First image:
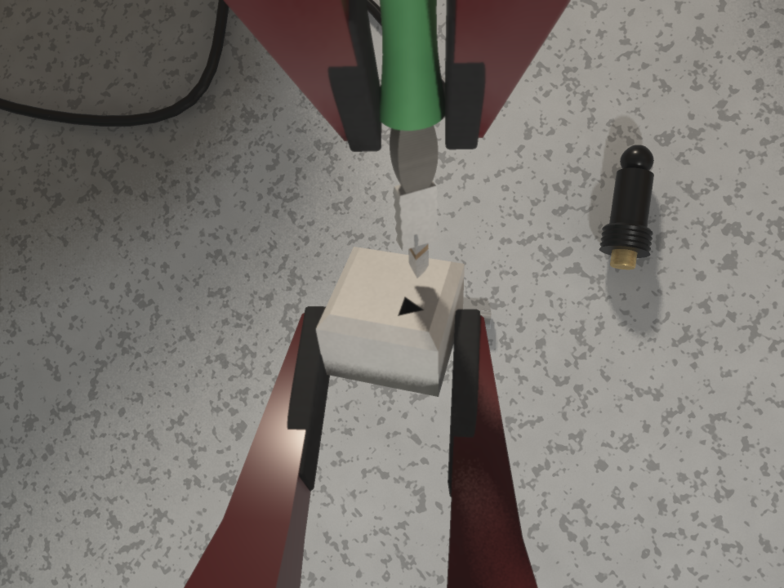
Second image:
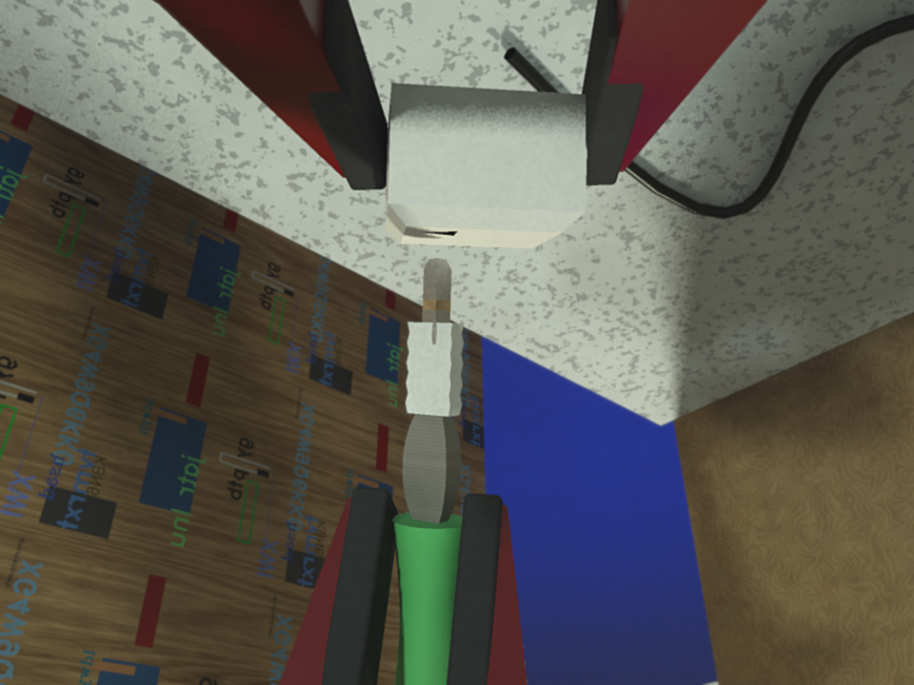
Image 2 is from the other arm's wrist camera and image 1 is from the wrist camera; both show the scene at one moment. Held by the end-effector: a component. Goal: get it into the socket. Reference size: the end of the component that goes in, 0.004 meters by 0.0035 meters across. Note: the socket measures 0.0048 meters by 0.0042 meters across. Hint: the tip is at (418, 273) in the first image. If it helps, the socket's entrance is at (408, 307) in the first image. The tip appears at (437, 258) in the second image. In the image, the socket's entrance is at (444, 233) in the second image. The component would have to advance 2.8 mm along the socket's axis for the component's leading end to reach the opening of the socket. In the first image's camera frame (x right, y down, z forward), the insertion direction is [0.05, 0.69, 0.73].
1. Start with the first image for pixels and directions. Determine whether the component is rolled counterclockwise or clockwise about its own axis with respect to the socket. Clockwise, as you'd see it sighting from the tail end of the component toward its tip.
Counterclockwise
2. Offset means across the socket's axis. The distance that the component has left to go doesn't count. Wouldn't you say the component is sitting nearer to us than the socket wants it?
No
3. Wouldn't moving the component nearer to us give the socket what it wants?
Yes
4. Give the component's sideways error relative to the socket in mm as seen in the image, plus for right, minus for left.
+2.1 mm
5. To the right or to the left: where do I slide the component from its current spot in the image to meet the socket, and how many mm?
To the left, 2.1 mm
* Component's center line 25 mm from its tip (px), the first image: (414, 172)
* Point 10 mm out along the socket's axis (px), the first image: (407, 271)
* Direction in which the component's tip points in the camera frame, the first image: [0.05, 0.69, 0.73]
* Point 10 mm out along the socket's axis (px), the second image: (442, 308)
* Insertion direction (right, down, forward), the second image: [0.03, -1.00, -0.01]
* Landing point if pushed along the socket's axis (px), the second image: (438, 238)
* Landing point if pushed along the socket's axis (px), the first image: (418, 283)
